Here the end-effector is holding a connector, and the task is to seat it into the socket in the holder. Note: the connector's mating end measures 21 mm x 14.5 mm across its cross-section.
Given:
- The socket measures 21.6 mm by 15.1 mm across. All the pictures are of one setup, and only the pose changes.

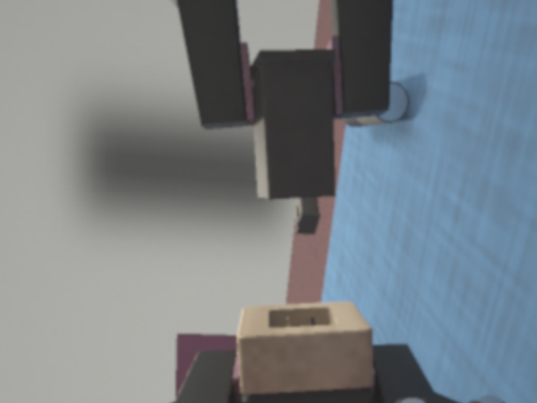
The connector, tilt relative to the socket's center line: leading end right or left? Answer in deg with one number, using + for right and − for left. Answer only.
0.0
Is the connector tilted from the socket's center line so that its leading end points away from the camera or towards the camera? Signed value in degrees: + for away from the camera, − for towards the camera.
0.0
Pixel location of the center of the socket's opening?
(301, 316)
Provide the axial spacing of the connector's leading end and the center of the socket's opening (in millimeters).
27

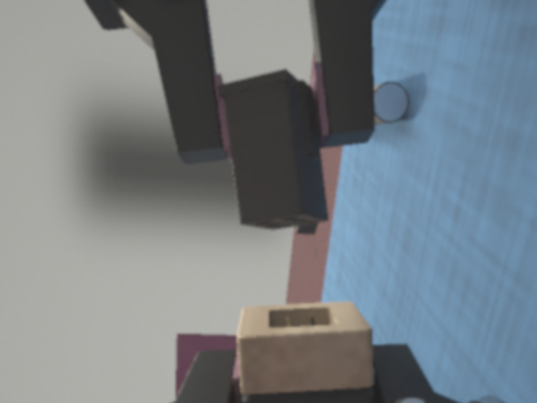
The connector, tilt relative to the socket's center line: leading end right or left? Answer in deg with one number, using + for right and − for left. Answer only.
+4.4
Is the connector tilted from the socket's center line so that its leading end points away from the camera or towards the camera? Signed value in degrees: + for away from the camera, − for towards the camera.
-9.3
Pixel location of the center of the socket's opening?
(301, 316)
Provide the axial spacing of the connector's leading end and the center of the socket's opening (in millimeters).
21

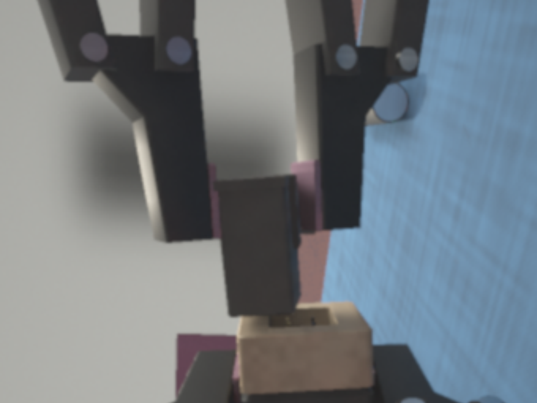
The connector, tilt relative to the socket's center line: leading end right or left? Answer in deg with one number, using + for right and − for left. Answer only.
+1.6
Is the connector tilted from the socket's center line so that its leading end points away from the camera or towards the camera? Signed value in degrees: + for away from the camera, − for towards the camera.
+1.7
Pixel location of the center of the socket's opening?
(301, 316)
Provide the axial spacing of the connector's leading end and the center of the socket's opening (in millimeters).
3

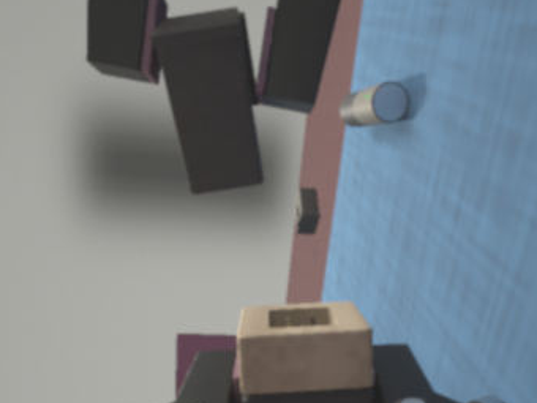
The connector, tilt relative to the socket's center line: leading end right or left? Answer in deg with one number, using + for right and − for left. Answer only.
+6.0
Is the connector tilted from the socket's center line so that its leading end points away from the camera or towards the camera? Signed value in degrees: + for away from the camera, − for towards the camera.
+19.7
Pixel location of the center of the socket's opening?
(301, 316)
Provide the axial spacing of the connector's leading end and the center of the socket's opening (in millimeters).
32

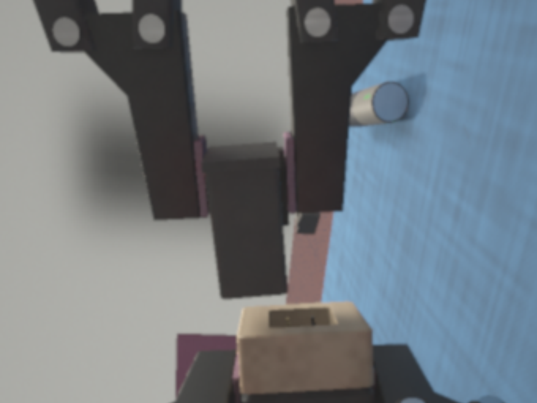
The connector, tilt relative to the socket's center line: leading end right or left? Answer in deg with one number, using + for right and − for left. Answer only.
+1.6
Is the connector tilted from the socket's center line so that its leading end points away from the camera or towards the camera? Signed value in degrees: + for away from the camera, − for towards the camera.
+10.6
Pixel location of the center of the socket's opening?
(301, 316)
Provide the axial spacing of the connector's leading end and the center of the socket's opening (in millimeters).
9
